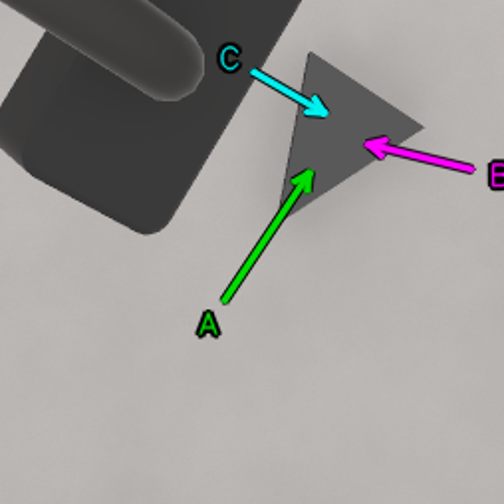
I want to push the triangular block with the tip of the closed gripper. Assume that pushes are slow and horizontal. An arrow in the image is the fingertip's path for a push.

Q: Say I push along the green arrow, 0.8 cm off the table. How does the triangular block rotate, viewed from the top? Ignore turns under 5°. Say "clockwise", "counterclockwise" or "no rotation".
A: no rotation
